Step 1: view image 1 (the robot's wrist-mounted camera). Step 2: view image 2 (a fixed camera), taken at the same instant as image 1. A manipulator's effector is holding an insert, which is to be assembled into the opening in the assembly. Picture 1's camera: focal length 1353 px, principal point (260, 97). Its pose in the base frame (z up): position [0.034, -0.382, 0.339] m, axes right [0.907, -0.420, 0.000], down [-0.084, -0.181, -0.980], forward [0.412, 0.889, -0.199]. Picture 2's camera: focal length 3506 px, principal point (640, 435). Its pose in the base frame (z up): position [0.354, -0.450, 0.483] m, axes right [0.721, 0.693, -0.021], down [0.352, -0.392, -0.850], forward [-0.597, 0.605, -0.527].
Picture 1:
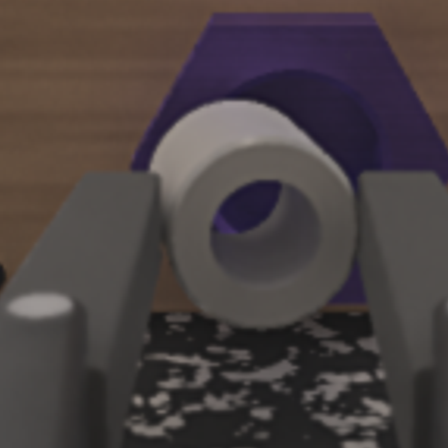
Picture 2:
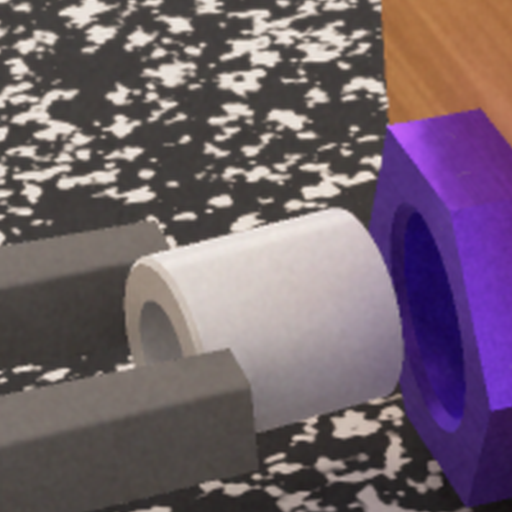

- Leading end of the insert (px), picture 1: (233, 186)
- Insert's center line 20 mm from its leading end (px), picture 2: (189, 348)
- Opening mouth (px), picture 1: (293, 167)
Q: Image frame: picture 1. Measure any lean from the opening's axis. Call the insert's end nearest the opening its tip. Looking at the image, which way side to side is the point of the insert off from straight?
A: Left
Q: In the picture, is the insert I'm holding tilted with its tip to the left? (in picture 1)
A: Yes
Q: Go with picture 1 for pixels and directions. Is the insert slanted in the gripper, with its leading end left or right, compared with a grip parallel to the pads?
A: Left
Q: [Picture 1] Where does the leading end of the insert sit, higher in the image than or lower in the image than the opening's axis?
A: Lower
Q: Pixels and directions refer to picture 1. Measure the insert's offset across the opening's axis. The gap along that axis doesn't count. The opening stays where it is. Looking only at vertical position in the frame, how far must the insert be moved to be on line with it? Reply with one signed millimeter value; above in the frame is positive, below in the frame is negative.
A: +1 mm
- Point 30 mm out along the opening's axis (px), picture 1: (300, 238)
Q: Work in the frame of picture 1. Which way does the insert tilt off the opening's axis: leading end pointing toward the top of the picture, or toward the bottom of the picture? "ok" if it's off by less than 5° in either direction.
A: ok
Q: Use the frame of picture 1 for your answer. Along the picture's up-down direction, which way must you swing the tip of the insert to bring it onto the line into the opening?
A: Upward
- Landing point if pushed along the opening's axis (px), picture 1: (234, 174)
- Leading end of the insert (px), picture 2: (357, 303)
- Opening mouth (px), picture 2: (427, 317)
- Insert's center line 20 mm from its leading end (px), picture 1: (261, 227)
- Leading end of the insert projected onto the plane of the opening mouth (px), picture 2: (405, 293)
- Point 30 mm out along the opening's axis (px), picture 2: (156, 374)
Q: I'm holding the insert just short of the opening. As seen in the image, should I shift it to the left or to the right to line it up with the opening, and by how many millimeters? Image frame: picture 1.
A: To the right, 8 mm
